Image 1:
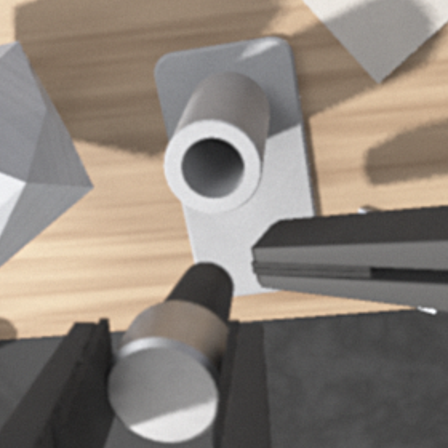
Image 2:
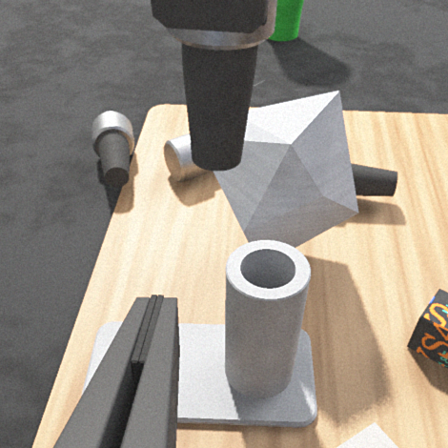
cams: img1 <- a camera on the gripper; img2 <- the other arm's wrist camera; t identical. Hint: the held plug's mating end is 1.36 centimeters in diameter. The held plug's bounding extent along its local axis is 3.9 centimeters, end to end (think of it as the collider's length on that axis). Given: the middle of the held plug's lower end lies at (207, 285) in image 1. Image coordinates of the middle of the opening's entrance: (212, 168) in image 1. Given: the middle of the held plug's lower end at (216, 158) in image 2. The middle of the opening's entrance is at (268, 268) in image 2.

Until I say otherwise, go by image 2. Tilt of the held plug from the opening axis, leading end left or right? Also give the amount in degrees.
2° left

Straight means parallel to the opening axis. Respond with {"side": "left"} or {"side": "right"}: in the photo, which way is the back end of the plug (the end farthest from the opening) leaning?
{"side": "right"}

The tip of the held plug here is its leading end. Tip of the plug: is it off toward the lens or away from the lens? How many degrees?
Toward the lens, 4°

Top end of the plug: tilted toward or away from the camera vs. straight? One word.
away

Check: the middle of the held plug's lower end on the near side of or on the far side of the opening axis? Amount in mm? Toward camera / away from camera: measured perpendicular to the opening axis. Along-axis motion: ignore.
0.1 mm to the far side

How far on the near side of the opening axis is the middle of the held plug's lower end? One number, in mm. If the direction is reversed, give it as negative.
-0.1
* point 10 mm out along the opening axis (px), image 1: (208, 184)
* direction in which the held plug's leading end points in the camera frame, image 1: [0.13, -0.45, 0.89]
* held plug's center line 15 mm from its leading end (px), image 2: (218, 87)
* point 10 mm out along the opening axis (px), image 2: (270, 238)
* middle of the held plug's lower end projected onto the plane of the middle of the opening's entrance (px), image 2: (217, 265)
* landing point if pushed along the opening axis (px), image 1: (221, 222)
